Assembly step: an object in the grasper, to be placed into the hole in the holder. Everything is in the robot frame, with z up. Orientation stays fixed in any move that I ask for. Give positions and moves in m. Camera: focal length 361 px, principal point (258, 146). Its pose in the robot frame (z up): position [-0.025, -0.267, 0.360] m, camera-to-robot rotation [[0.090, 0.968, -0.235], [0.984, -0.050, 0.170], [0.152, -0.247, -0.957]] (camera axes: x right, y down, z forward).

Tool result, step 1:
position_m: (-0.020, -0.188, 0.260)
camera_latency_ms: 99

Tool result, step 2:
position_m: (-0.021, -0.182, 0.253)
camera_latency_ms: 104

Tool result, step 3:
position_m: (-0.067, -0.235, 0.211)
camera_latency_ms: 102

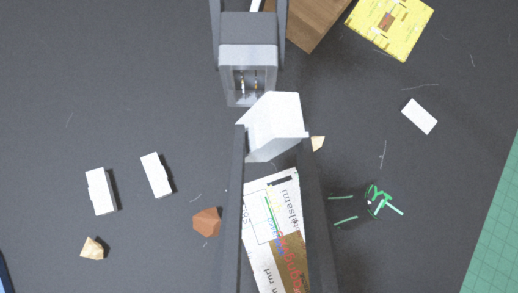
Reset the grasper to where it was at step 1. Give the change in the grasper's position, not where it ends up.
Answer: (0.047, 0.047, 0.049)

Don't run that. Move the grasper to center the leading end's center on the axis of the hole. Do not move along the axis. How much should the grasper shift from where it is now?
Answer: (-0.001, -0.007, -0.001)
